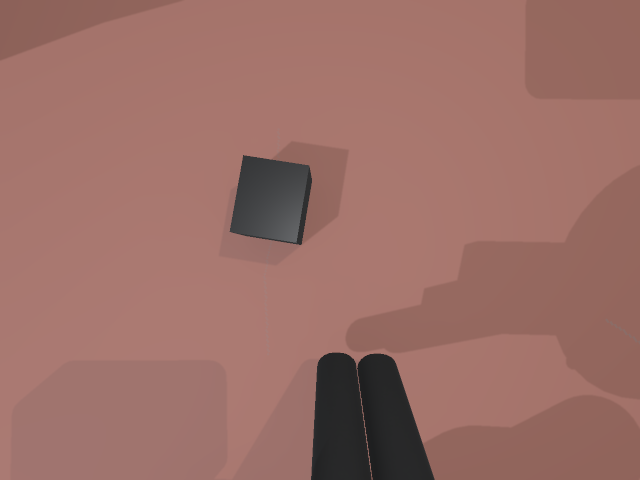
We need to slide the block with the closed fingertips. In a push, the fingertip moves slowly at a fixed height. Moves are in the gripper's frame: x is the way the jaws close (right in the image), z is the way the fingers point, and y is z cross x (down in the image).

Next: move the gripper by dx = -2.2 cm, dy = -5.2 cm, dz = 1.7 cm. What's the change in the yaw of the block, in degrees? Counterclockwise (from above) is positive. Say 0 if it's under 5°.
26
